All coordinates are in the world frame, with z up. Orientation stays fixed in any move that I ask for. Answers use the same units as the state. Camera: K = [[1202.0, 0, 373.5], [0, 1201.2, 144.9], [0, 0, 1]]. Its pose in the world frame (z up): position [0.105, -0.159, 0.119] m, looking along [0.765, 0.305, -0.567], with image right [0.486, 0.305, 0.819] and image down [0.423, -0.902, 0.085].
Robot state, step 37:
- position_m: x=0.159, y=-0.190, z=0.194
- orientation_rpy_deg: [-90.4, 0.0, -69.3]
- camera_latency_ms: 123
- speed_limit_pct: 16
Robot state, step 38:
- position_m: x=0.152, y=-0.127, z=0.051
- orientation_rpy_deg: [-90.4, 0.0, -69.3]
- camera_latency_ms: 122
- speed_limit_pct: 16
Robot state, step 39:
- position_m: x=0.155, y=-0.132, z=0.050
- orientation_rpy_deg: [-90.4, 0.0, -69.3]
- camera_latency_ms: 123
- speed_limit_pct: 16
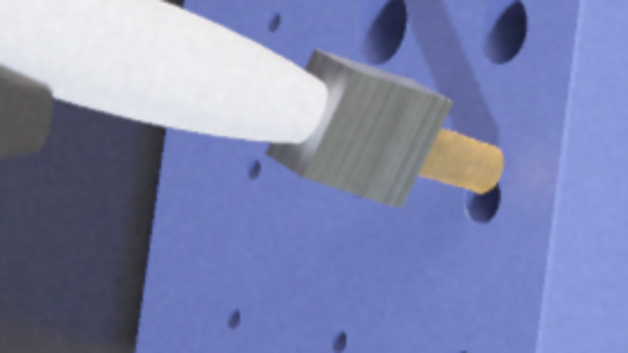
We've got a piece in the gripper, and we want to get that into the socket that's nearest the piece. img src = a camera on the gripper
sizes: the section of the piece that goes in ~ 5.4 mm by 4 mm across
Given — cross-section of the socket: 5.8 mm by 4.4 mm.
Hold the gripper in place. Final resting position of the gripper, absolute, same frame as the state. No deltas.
x=0.155, y=-0.132, z=0.050

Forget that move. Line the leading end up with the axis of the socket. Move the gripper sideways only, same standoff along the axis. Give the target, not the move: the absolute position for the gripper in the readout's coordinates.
x=0.156, y=-0.135, z=0.049
